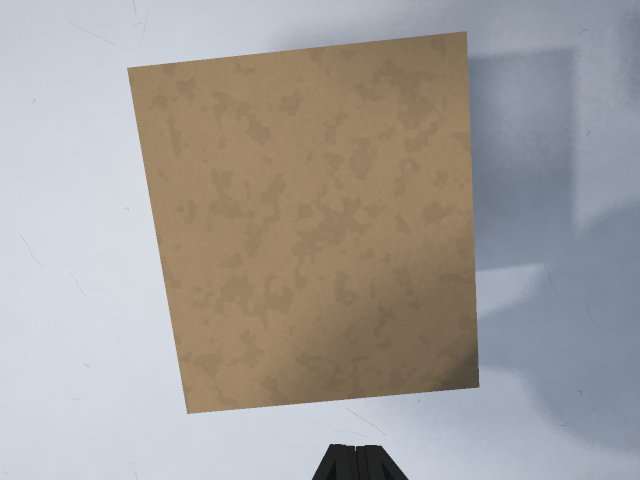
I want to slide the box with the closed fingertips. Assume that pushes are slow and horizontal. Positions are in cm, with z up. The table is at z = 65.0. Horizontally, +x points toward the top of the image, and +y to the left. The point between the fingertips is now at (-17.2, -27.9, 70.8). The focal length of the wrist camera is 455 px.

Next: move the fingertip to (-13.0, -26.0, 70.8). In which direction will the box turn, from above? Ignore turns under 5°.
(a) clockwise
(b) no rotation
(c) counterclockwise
a

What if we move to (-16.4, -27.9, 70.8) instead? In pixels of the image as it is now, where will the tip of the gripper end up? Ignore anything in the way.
(354, 434)
